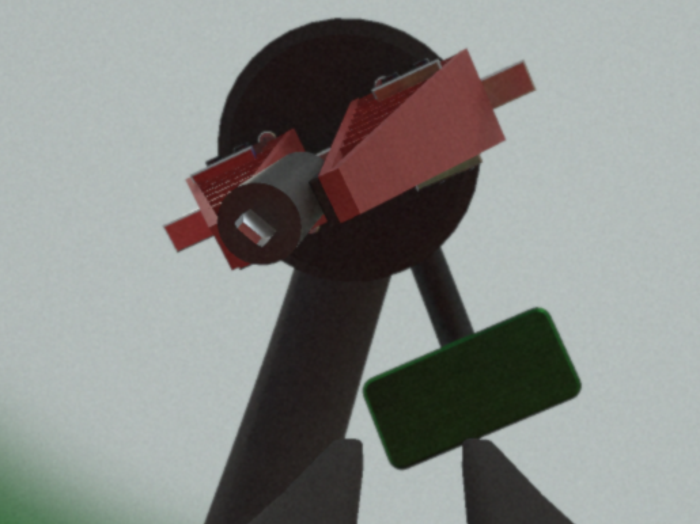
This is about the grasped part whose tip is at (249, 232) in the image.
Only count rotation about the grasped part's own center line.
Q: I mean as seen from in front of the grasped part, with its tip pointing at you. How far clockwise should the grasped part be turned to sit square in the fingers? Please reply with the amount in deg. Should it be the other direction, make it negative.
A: 24

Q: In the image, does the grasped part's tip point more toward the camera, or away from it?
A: Toward

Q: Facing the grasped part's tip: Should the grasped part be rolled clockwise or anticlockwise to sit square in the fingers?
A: Clockwise

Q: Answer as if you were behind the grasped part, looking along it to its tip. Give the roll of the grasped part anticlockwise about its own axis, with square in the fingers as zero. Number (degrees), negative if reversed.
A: -24

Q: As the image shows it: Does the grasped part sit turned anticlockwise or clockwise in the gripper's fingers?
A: Anticlockwise
